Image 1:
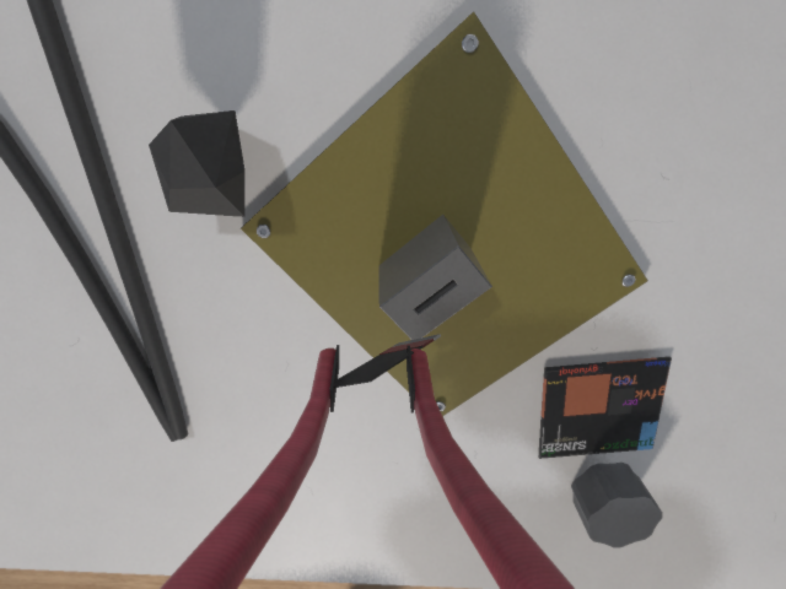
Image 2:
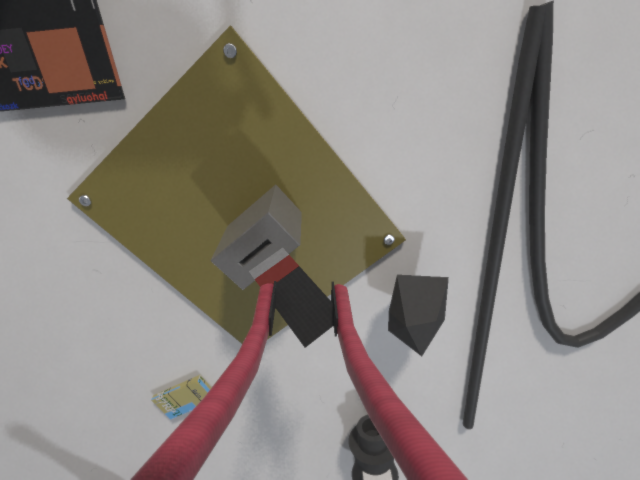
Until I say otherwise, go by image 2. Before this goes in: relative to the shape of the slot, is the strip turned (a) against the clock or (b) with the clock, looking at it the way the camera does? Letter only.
b
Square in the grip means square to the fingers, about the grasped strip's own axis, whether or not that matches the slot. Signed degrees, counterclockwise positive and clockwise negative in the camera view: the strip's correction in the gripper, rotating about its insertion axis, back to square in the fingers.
-22°
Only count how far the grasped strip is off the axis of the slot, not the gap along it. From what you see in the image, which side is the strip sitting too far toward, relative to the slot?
The right
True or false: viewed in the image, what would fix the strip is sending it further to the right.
False
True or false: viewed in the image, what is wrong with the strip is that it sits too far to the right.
True
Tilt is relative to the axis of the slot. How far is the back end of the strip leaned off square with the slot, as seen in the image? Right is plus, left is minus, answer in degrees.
33°
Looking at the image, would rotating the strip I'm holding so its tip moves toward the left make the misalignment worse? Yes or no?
Yes
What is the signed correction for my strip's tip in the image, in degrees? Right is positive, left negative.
33°
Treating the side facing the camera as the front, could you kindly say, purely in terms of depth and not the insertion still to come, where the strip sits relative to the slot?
In front of it
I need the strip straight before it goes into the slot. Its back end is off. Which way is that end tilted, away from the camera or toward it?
Away from the camera.
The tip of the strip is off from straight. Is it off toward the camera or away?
toward
